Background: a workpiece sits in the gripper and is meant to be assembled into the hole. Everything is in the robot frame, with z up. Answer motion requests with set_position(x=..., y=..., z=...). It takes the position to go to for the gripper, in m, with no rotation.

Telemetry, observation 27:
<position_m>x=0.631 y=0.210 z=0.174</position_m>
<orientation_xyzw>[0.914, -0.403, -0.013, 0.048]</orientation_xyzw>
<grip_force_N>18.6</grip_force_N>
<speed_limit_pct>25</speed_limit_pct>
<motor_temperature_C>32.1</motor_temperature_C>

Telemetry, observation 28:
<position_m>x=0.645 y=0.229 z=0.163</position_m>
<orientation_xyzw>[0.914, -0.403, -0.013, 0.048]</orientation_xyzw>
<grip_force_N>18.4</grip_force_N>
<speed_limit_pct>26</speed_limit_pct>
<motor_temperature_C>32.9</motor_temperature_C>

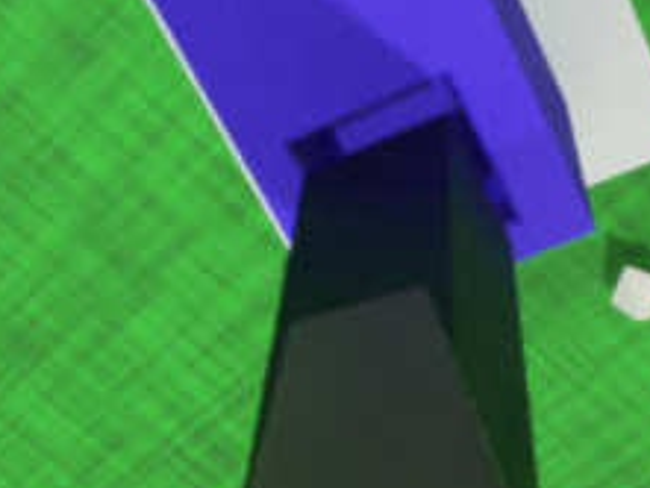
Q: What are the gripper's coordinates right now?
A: x=0.645 y=0.229 z=0.163

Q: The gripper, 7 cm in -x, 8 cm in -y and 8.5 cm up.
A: set_position(x=0.575, y=0.149, z=0.248)
